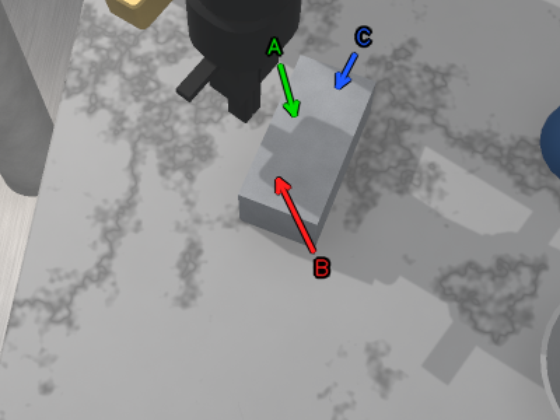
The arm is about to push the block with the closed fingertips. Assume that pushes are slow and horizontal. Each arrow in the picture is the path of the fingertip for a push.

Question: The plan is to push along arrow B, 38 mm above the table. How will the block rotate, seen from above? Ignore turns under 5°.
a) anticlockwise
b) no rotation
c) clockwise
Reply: c
